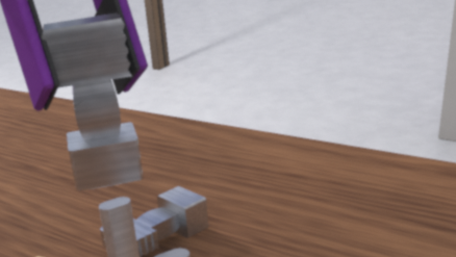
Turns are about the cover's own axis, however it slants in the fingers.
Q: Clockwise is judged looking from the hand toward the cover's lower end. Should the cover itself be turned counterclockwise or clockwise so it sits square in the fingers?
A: counterclockwise

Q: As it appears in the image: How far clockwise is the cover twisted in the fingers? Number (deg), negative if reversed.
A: 17
